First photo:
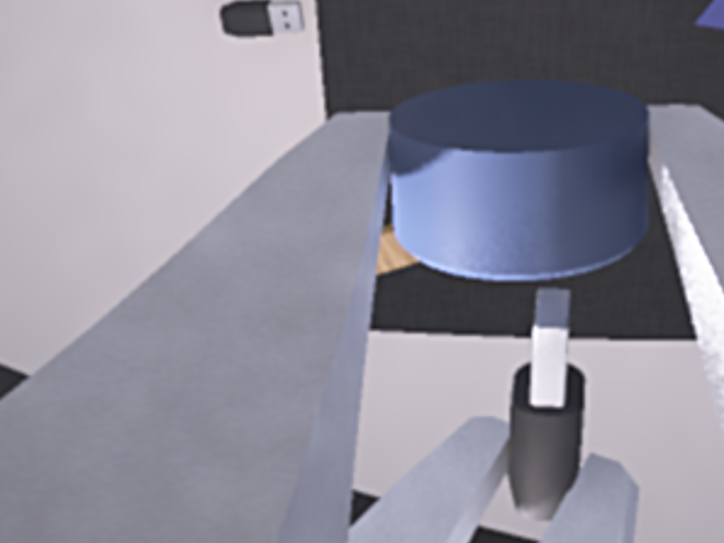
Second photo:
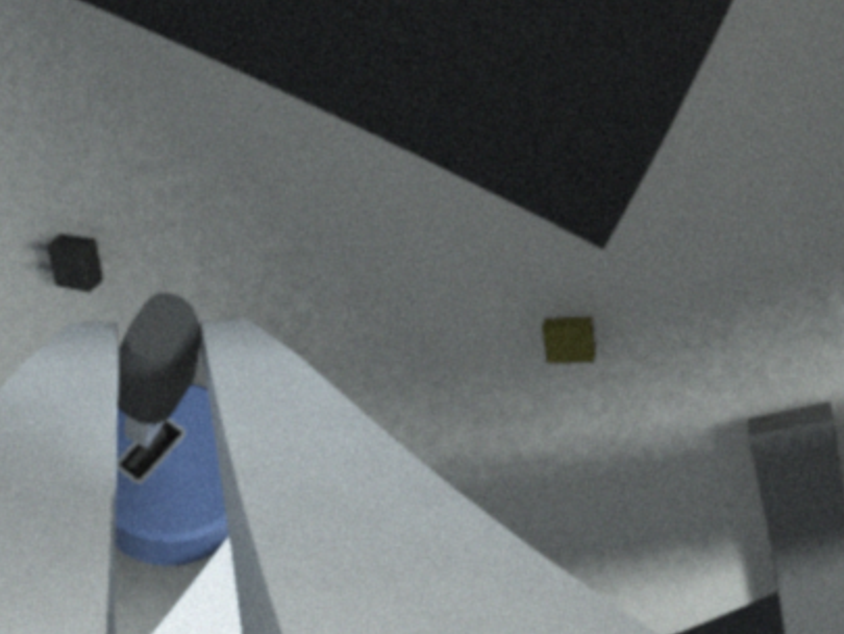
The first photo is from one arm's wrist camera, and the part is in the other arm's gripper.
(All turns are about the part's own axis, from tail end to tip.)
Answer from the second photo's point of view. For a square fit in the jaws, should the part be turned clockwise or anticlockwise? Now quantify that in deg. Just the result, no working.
anticlockwise, 31.4°
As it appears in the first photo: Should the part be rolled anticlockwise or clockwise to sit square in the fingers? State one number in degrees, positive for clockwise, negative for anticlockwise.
31.4
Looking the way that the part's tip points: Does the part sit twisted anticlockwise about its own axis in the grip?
no
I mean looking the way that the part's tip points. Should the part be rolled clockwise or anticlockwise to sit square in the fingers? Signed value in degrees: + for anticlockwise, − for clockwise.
31.4
